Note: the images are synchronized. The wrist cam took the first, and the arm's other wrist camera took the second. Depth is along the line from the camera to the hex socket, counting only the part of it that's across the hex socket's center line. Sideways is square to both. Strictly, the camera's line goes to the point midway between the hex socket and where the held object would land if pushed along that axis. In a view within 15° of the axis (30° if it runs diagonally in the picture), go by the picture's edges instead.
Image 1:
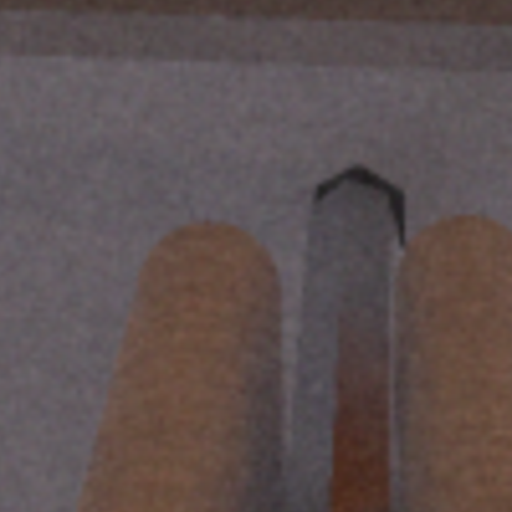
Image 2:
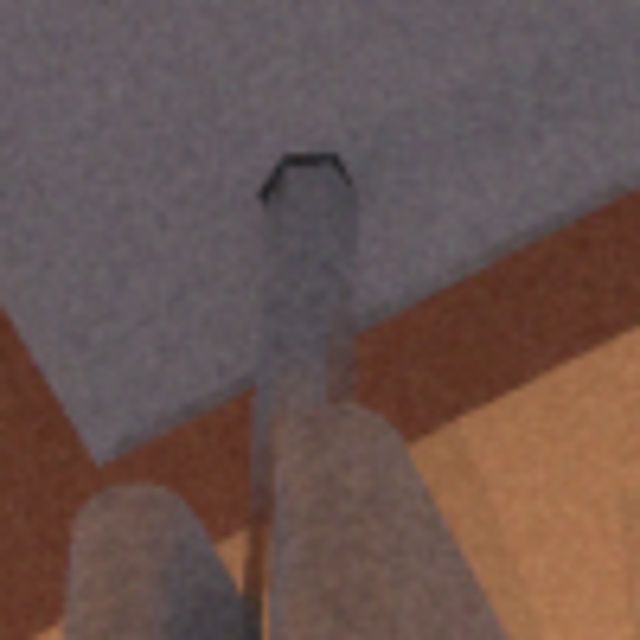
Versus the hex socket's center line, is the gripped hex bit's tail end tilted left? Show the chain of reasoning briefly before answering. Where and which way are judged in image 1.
Tip at (354, 223)
30 mm back along its center line: (345, 468)
If it were straight, that would be at (179, 477)
The difference has a component of 162.0 px right
At about 24.67 px/mm, that's 162.0 / 24.67 = 6.6 mm
Its tail end leans asin(6.6 / 30) = 13° that way, so its tip points left
Answer: No
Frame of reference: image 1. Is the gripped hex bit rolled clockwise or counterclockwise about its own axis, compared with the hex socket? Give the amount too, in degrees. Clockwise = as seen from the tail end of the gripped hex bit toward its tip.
9 degrees counterclockwise
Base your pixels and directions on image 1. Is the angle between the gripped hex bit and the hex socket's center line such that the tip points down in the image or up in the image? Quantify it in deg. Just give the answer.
1 degree down
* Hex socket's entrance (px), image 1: (359, 216)
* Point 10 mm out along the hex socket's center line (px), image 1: (311, 287)
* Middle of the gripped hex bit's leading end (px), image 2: (311, 198)
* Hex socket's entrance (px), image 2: (308, 194)
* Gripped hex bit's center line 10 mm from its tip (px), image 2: (308, 295)
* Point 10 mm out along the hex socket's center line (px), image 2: (343, 270)
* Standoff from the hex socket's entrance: 0.8 mm
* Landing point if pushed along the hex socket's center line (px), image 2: (309, 192)
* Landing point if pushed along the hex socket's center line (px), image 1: (357, 218)
